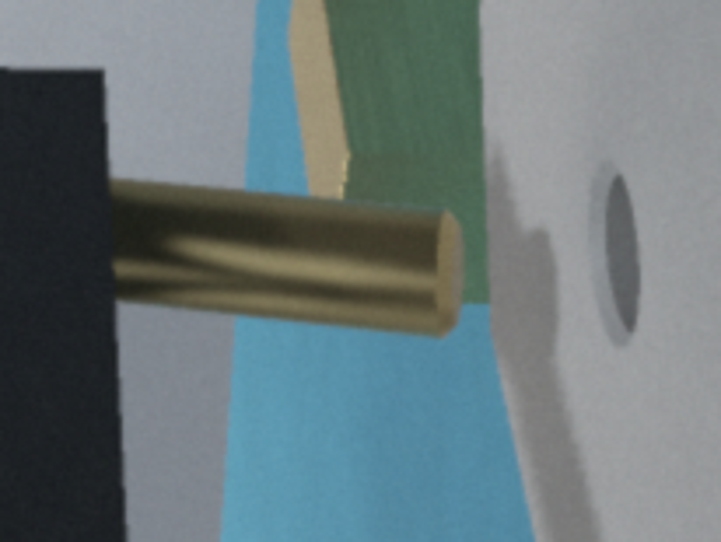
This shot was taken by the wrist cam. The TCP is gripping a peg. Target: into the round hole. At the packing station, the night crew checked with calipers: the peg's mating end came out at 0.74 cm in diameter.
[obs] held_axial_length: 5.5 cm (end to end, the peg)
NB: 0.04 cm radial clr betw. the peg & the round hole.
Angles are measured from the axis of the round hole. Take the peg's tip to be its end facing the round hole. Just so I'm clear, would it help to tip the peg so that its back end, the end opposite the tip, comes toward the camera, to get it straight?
Yes
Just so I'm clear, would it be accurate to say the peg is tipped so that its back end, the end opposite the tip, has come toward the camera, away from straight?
No
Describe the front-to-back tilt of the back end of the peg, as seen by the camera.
Leaning away from the camera
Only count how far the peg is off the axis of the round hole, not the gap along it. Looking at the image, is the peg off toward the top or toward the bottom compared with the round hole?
It's off toward the bottom of the image.
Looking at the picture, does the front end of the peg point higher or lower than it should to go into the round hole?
lower
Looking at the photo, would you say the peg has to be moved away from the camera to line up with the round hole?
No
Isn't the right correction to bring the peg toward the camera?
Yes
